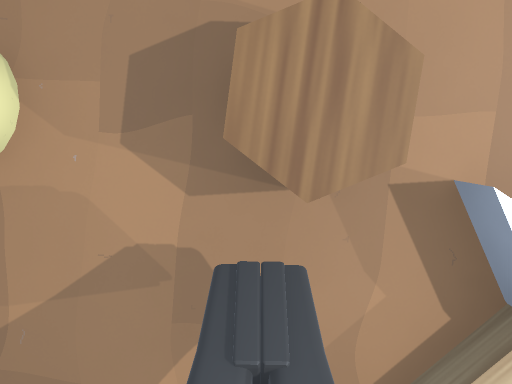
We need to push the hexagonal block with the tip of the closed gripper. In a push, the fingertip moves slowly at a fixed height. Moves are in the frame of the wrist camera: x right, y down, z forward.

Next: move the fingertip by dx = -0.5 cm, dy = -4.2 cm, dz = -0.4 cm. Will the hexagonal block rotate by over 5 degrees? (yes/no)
yes

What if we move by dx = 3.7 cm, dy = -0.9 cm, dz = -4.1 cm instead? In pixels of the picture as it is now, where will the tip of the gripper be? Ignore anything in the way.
(497, 297)
